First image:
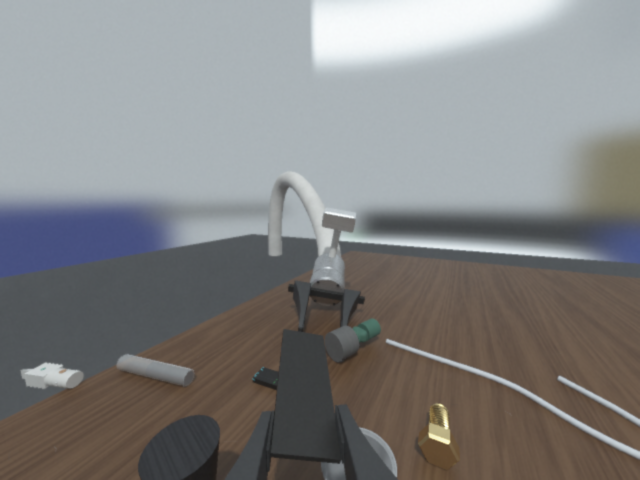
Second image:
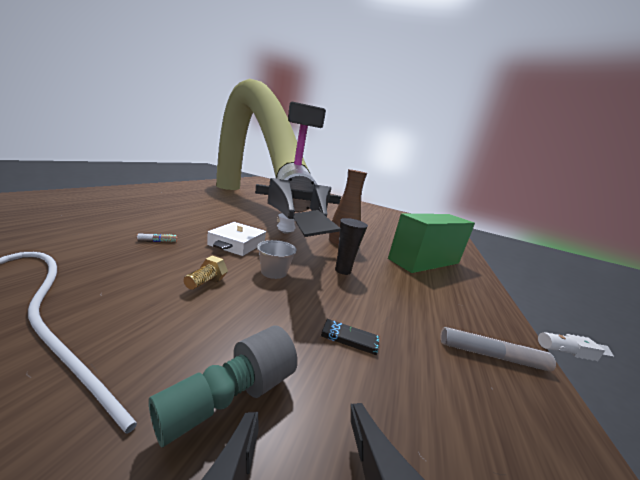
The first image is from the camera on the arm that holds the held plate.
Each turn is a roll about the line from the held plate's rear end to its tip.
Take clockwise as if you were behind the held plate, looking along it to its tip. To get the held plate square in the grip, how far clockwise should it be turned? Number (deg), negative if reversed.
-15
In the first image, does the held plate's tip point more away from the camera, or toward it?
Away
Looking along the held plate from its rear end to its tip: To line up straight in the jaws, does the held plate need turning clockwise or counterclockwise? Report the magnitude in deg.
15° counterclockwise
